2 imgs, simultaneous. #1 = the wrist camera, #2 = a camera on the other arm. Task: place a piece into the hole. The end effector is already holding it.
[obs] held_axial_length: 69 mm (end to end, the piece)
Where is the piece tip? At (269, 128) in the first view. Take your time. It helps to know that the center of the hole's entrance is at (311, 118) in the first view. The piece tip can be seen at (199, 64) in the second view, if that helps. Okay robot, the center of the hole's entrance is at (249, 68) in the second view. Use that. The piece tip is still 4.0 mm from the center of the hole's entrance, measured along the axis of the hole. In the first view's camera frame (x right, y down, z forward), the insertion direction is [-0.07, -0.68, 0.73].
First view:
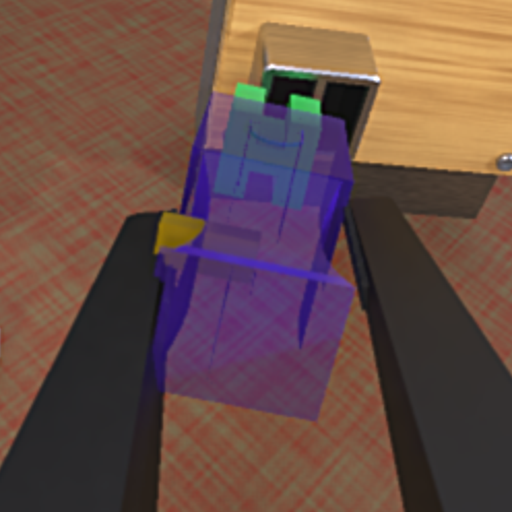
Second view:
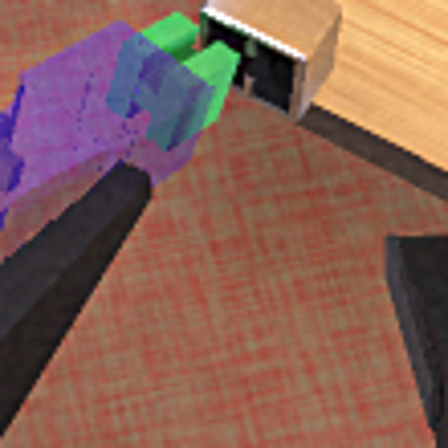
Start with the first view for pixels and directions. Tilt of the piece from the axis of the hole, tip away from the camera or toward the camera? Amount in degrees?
away, 23°

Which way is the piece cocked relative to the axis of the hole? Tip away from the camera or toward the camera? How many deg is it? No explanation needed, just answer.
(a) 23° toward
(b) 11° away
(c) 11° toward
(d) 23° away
d

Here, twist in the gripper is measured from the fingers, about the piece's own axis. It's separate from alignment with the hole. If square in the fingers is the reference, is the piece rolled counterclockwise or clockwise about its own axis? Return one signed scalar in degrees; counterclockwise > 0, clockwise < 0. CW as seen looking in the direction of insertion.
-15
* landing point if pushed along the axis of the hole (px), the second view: (210, 49)
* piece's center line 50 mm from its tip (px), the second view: (19, 175)
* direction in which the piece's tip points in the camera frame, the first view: [0.02, -0.35, 0.94]
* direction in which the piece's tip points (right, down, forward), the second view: [0.60, -0.41, 0.69]

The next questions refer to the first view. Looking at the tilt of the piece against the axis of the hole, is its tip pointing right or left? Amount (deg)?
right, 3°

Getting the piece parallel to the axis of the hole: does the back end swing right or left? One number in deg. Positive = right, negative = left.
3
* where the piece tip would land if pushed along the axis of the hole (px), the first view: (268, 115)

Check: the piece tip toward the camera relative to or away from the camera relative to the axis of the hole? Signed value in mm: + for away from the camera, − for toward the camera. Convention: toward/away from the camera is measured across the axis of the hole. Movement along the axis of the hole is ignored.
-2.1
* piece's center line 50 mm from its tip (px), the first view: (256, 254)
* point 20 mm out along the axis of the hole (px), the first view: (322, 191)
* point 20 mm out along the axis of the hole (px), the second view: (194, 144)
